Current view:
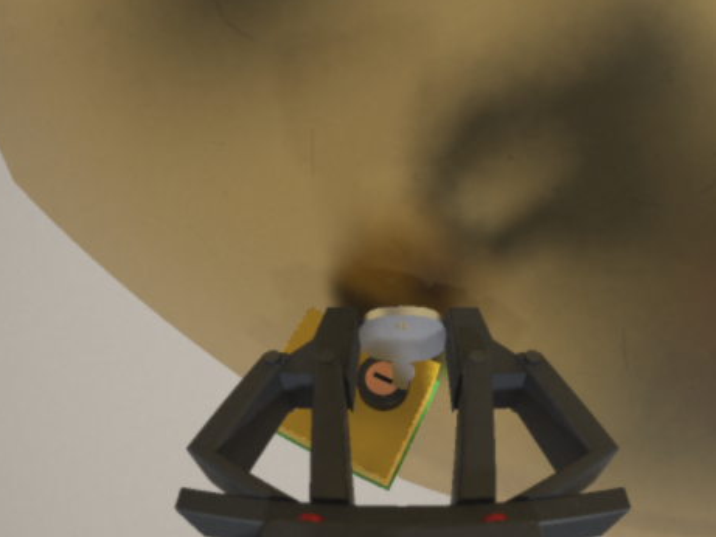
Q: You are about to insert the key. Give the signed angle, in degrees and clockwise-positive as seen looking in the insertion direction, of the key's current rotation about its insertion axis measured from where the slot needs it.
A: -25°
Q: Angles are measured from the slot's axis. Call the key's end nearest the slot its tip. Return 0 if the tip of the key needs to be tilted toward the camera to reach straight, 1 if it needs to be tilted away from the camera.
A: 1
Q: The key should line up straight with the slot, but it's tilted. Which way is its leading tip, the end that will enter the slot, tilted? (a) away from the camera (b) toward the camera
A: b
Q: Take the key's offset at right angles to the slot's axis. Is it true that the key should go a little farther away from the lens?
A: Yes
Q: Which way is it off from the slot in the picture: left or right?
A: Right
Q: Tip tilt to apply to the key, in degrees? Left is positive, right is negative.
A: +3°
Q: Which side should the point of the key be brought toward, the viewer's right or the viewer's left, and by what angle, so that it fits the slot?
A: The viewer's left, 3°
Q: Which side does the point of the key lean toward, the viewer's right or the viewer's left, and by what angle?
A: The viewer's right, 3°
